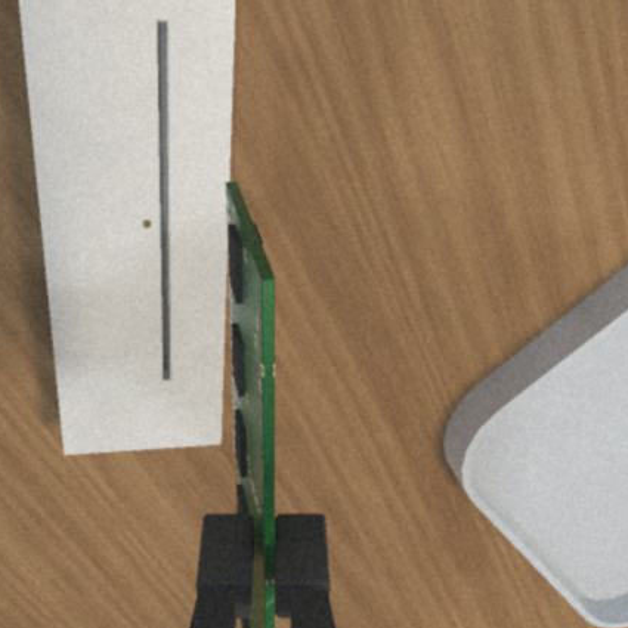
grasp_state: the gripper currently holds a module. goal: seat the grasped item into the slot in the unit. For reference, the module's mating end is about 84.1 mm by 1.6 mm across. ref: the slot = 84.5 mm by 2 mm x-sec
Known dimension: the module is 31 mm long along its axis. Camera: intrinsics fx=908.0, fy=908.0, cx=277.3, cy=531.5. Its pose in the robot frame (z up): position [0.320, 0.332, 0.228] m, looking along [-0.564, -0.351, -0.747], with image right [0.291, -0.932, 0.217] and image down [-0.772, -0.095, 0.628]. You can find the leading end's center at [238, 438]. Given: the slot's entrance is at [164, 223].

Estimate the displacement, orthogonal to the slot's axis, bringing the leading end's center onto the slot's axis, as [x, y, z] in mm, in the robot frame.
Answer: [2.4, 1.9, 0.0]
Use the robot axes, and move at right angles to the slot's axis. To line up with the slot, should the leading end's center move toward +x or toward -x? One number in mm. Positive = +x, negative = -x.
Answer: +2.4
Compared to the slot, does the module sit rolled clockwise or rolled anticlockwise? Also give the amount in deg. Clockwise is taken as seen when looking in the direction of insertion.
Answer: Anticlockwise, 4 degrees
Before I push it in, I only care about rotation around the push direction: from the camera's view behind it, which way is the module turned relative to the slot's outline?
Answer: Counterclockwise
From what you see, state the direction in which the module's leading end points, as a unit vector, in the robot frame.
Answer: [0.01, -0.05, -1.00]
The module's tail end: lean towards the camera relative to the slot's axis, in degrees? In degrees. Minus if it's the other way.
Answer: +1
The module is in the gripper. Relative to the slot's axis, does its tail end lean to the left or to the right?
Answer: Left
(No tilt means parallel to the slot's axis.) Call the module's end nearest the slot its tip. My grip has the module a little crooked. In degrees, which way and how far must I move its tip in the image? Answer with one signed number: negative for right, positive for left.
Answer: 3°
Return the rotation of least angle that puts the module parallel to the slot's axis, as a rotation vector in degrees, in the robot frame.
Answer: [3, 1, 0]
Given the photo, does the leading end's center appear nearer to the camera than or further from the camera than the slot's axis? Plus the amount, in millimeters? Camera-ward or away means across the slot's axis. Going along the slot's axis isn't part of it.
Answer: Further, 3.1 mm
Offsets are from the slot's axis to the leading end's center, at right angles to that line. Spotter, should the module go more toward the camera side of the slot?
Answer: Yes
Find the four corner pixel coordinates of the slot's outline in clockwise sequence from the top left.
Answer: [157, 30], [167, 30], [170, 375], [162, 375]
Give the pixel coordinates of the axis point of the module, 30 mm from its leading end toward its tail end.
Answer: [267, 556]
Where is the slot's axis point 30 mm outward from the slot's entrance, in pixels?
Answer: [182, 276]
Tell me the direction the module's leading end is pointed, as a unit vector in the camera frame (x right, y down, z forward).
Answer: [-0.17, -0.63, 0.75]
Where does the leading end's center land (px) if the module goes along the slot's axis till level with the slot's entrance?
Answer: [170, 234]
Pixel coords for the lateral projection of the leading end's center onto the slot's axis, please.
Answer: [231, 424]
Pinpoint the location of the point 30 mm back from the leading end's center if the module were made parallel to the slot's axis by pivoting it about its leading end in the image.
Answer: [278, 555]
